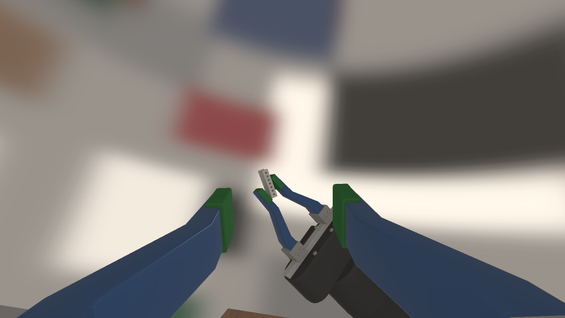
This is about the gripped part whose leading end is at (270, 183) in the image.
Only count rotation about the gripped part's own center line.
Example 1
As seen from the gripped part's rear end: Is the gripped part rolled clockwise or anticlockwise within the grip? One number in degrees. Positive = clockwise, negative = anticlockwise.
-24
